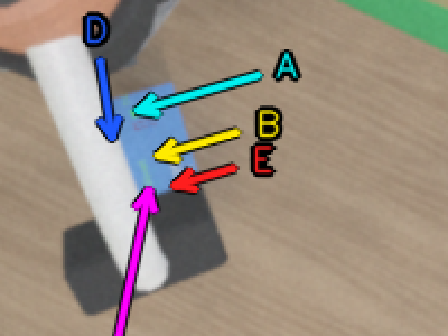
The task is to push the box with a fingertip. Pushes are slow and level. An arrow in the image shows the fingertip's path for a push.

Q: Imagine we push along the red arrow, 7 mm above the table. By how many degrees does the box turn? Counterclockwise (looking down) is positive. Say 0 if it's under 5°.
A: -30
